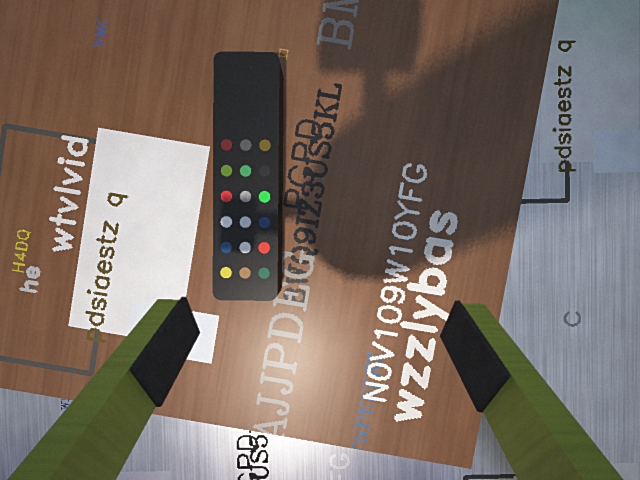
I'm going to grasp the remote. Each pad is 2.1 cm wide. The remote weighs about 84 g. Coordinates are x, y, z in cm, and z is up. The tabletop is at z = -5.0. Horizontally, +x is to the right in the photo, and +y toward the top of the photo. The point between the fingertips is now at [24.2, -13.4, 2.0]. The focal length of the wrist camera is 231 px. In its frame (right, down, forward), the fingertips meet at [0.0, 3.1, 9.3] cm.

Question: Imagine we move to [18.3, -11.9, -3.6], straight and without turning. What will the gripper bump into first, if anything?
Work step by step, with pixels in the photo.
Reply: Path of the gripper's tip: [320, 316] to [227, 263]
Height above the table: 7.0 cm to 1.4 cm
Nothing is in the way.
Answer: Nothing

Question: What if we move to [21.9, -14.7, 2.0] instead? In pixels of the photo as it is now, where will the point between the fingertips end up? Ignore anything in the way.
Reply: [262, 347]

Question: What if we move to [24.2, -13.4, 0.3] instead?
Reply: [320, 304]

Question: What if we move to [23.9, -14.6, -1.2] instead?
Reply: [314, 317]

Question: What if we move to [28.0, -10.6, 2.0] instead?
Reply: [414, 246]

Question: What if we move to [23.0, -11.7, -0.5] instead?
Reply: [296, 266]

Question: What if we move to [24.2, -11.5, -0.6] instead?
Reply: [320, 261]

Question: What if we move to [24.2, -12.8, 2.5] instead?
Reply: [319, 305]
